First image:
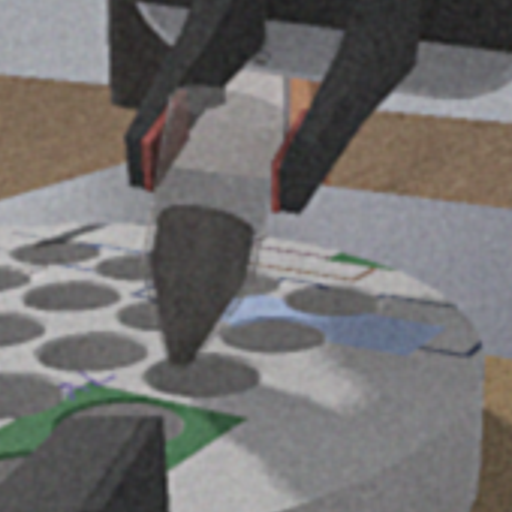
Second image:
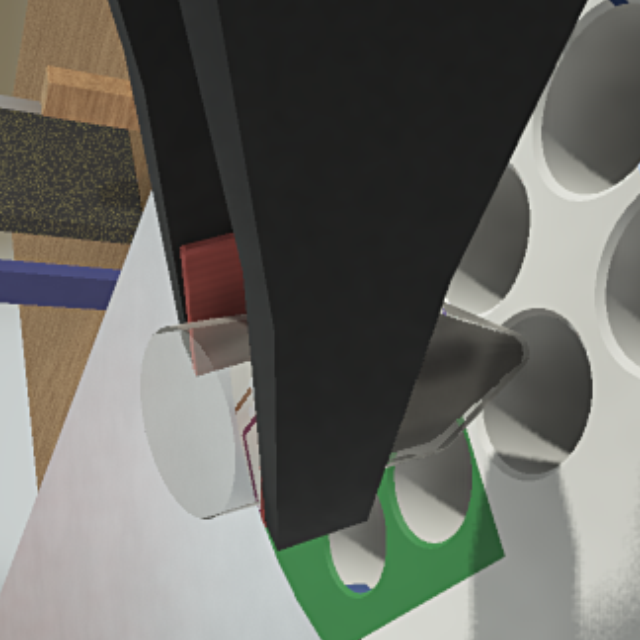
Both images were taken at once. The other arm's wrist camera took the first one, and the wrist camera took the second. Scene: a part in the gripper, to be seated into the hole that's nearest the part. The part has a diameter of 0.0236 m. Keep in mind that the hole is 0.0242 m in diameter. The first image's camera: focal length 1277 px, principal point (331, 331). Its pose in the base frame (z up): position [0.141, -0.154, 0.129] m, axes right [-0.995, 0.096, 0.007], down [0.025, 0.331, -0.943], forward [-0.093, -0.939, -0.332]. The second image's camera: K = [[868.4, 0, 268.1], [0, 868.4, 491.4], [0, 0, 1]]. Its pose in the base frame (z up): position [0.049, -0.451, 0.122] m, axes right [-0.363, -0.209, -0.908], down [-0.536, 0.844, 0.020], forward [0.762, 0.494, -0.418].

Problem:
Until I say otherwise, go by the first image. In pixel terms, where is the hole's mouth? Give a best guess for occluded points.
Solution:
(204, 374)
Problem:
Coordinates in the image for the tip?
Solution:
(179, 363)
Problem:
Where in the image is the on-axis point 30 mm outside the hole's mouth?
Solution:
(200, 236)
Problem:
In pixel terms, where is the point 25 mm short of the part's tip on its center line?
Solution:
(200, 257)
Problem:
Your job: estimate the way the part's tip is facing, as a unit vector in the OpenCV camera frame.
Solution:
[-0.23, 0.88, 0.42]
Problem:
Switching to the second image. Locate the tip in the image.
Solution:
(513, 351)
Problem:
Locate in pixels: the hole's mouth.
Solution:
(527, 395)
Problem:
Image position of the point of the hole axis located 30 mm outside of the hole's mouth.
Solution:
(357, 389)
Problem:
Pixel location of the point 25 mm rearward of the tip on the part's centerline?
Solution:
(390, 378)
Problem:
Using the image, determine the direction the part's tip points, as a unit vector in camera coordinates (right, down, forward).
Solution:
[0.83, -0.24, 0.50]
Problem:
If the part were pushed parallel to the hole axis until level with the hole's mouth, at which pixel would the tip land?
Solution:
(518, 351)
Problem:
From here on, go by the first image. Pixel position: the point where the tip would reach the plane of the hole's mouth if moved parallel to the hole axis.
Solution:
(179, 366)
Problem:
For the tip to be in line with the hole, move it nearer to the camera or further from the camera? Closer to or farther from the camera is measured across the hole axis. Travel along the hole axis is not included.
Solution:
Nearer
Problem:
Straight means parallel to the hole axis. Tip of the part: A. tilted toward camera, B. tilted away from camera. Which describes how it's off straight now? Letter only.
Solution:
B
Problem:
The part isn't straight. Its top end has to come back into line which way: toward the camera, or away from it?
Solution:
away
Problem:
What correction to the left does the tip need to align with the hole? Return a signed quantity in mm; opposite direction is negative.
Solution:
-5
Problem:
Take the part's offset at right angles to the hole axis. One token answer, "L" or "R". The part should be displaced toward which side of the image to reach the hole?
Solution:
R
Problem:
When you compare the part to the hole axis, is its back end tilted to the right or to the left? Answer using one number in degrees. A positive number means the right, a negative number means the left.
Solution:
11.8
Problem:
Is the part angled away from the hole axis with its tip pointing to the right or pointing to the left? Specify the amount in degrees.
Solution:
11.8° left
